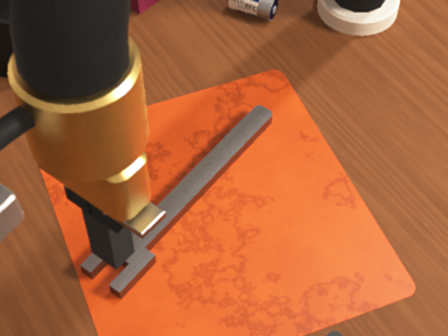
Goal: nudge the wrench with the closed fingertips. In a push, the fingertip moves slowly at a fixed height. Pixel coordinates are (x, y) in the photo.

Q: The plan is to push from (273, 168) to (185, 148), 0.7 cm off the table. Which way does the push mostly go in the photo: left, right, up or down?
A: left

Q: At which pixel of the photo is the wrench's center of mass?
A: (181, 198)

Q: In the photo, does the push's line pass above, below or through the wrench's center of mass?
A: Above it

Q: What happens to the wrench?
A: It slides, and turns counterclockwise by about 25° (seen from above).
